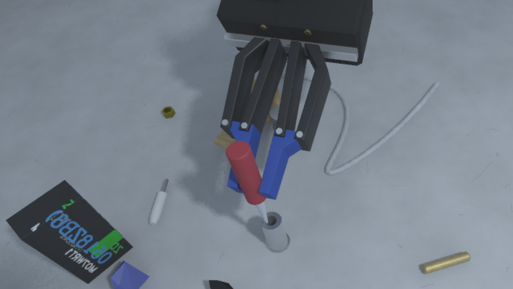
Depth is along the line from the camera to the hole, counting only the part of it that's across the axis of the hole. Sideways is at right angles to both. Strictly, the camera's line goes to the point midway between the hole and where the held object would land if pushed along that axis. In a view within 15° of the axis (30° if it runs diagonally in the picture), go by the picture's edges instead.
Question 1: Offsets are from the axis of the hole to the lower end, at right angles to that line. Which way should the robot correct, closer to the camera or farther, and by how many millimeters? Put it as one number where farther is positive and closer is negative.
+5.7 mm

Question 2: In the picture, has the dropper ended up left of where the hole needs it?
Yes

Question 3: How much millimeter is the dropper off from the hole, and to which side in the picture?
3.6 mm to the left

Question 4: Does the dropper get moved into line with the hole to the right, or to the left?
right

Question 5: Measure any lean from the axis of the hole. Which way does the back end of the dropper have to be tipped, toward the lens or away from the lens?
Toward the lens

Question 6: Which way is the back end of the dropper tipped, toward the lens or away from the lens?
Away from the lens
